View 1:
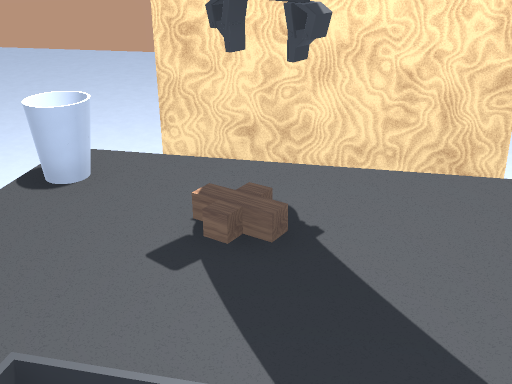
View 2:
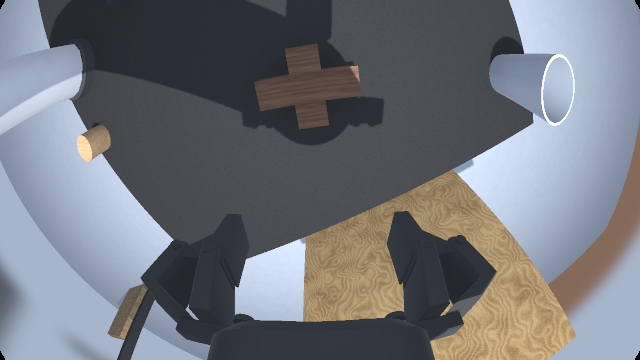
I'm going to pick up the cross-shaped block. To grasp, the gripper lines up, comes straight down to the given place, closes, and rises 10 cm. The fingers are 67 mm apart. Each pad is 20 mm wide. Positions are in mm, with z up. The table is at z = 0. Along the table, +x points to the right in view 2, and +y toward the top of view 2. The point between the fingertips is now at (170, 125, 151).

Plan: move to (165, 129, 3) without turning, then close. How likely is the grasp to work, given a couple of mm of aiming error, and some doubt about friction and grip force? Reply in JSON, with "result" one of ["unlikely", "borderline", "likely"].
{"result": "borderline"}

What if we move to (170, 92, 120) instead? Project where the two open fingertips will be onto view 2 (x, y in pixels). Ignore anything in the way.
(266, 235) and (368, 233)

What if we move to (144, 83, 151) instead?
(220, 279) and (330, 283)

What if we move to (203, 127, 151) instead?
(315, 229) and (448, 221)

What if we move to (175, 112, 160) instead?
(256, 264) and (398, 261)
